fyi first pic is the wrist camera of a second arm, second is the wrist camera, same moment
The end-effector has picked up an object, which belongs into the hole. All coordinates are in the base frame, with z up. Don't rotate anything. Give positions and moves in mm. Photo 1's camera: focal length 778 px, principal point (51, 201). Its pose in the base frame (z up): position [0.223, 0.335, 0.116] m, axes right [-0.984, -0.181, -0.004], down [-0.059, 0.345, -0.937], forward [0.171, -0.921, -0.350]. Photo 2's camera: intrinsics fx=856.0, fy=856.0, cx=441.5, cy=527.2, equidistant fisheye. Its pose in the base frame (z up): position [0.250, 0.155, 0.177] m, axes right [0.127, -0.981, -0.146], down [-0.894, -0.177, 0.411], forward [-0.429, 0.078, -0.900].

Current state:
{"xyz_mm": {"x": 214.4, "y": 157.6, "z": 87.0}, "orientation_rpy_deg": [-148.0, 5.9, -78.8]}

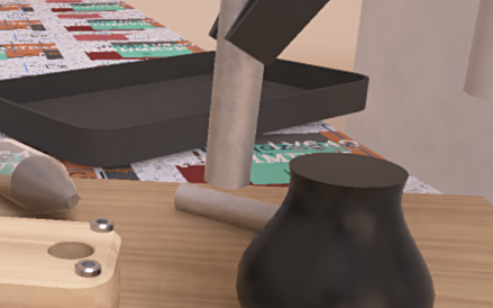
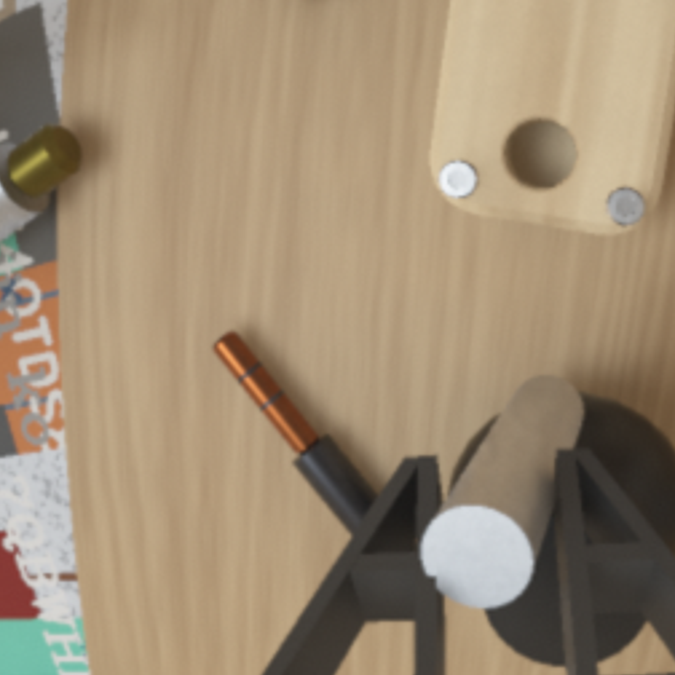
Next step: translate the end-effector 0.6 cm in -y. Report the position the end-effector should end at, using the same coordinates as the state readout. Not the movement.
{"x": 214.4, "y": 151.6, "z": 87.0}

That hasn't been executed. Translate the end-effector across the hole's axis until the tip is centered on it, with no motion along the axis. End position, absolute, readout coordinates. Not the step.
{"x": 251.3, "y": 165.0, "z": 87.0}

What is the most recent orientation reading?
[-148.0, 5.9, -78.8]
